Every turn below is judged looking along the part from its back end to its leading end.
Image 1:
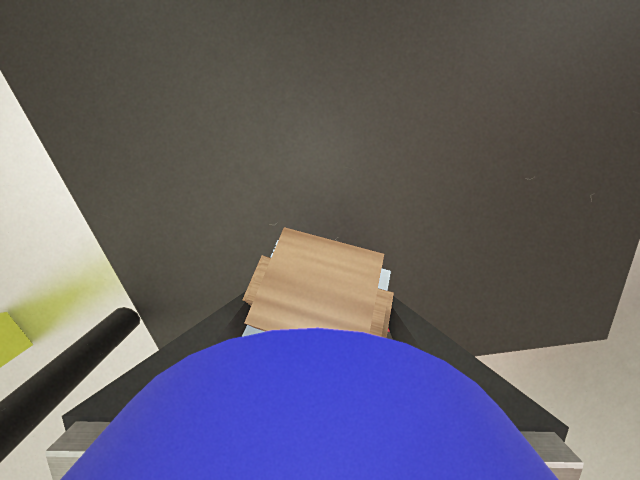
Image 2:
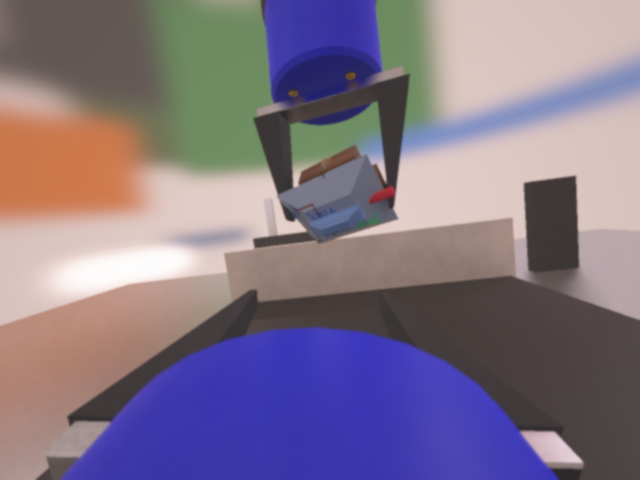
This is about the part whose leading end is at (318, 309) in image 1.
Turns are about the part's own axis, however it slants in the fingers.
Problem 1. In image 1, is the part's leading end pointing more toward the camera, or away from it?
Away
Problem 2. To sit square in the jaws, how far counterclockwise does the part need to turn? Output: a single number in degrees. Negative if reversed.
15
